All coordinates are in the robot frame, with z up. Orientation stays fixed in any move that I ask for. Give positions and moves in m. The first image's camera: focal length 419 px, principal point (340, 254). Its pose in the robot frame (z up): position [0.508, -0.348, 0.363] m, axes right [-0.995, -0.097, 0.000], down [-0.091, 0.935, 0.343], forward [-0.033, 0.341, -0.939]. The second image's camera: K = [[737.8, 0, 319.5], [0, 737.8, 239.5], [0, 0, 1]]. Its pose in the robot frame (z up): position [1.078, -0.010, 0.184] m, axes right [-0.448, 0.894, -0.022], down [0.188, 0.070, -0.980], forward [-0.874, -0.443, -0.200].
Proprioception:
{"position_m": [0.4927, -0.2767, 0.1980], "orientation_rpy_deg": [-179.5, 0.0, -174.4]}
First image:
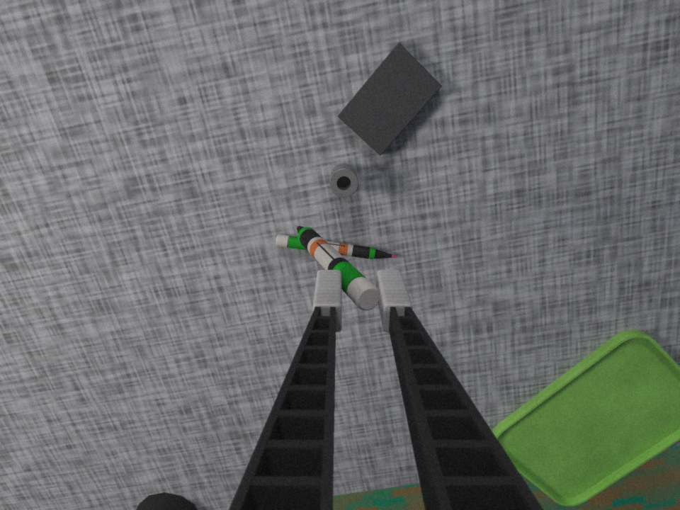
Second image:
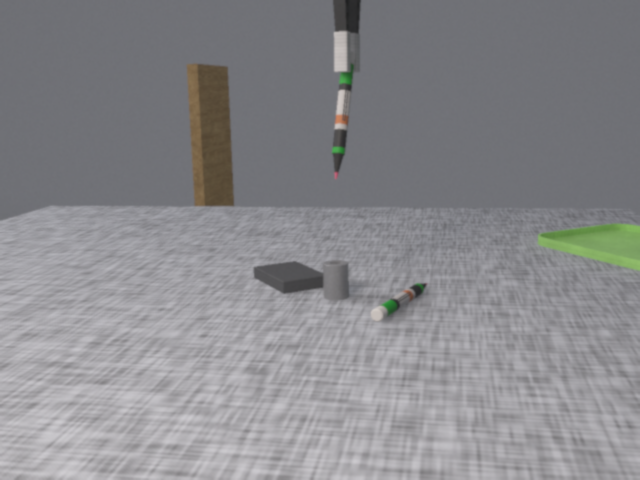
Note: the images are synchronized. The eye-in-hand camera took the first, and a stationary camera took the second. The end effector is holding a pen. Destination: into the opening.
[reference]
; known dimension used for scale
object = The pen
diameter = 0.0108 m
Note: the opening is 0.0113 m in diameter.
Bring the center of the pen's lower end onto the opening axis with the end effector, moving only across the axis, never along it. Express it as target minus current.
[-0.0285, -0.0153, 0.0000]

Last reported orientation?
[-179.5, 0.0, -174.4]

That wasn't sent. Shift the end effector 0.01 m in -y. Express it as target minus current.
[0.0000, -0.0100, 0.0000]
